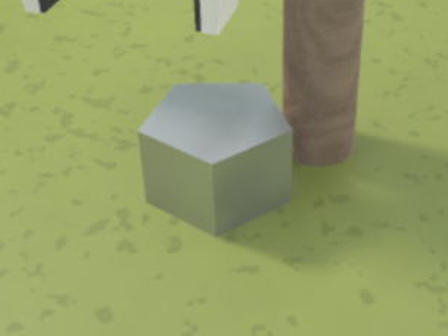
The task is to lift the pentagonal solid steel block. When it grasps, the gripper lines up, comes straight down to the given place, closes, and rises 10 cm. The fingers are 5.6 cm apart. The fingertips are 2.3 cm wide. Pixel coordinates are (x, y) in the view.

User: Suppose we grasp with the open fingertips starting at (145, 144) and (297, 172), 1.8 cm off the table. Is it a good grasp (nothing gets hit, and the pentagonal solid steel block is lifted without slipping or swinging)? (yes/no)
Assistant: yes
